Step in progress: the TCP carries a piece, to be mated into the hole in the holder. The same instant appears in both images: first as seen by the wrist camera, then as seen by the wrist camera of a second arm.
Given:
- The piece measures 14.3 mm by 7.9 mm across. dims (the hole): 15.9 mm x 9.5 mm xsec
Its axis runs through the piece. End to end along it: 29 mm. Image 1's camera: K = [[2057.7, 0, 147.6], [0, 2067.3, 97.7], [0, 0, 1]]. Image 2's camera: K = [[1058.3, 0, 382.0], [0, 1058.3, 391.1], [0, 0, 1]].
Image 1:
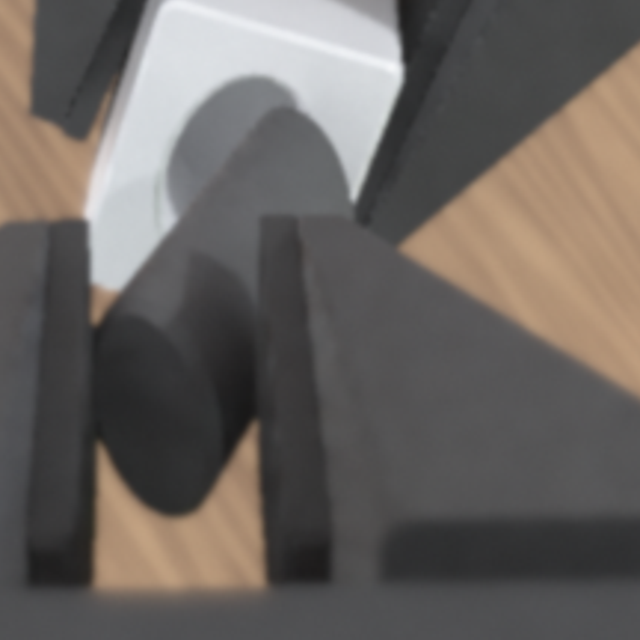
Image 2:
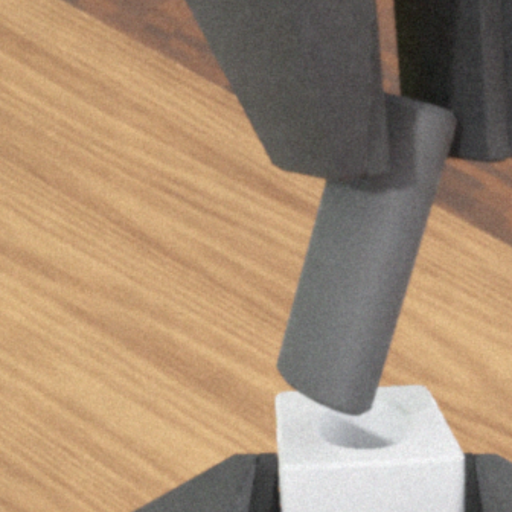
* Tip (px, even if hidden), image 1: (300, 199)
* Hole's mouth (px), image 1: (233, 178)
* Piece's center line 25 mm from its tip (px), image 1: (176, 377)
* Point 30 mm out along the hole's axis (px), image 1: (217, 441)
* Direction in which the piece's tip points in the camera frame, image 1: [0.35, -0.37, 0.86]
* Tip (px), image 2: (321, 391)
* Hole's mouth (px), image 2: (361, 421)
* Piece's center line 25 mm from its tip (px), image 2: (391, 145)
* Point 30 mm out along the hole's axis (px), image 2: (354, 122)
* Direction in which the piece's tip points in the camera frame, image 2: [-0.28, 0.93, 0.25]
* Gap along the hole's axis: 4 mm
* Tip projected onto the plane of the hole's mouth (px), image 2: (322, 430)
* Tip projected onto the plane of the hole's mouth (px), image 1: (300, 169)
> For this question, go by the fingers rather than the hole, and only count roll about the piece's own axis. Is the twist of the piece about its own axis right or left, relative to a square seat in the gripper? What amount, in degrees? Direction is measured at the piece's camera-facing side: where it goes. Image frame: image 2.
Right, 8°
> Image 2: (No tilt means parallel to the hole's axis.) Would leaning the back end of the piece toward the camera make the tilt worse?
No
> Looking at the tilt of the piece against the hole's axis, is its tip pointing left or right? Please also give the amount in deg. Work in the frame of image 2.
Left, 17°
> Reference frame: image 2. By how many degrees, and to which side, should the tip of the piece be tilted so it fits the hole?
17° to the right
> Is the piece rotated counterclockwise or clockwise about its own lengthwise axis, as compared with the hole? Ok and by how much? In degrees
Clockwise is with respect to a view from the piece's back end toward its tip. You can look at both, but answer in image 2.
Counterclockwise, 27°
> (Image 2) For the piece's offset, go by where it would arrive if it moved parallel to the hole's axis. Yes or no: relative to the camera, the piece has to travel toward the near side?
No
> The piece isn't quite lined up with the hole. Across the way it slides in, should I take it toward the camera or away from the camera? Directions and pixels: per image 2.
away
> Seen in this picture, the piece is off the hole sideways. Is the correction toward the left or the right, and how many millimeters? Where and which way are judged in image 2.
Toward the right, 4 mm
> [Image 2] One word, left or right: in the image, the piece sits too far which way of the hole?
left
